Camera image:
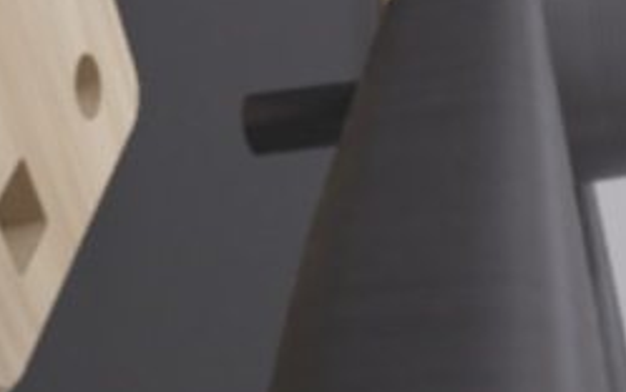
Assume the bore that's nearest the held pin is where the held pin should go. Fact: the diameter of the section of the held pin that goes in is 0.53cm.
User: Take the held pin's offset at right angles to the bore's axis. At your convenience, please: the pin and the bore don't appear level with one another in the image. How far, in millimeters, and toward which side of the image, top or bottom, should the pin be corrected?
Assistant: Toward the top, 3.9 mm

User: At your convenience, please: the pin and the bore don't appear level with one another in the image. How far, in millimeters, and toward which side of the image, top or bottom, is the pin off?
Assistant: Toward the bottom, 3.9 mm

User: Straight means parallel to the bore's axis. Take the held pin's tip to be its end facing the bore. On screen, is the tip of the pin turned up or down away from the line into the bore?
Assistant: down

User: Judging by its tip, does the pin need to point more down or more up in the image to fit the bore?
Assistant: up

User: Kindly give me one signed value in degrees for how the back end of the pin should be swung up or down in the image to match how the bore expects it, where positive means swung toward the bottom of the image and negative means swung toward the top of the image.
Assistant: +4°

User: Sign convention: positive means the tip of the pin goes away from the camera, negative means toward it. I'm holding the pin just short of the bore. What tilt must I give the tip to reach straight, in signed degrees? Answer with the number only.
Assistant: -2

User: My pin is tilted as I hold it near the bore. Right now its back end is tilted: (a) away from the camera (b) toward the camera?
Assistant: b

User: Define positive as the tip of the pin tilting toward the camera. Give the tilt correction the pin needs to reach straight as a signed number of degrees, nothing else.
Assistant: 2

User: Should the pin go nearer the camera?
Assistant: No

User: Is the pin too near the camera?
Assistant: Yes
